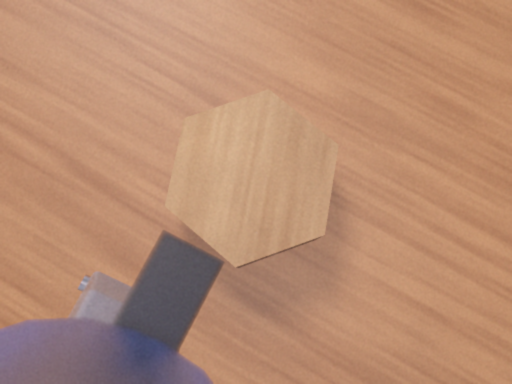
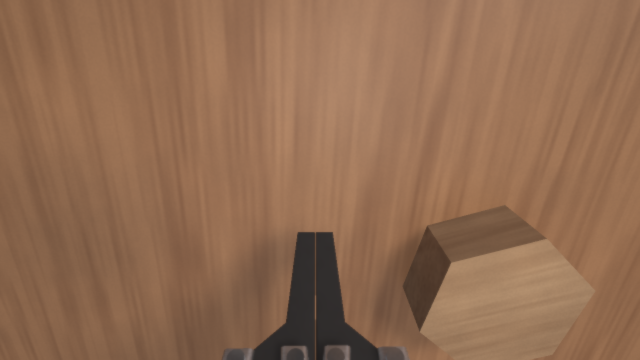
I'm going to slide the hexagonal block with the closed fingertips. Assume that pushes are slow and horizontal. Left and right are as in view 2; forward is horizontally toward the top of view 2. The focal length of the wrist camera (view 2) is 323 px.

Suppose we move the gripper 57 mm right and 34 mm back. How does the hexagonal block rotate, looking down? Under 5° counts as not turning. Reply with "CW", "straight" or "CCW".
CCW

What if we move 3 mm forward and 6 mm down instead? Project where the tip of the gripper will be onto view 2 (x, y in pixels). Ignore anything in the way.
(315, 230)

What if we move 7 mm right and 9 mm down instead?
(332, 232)
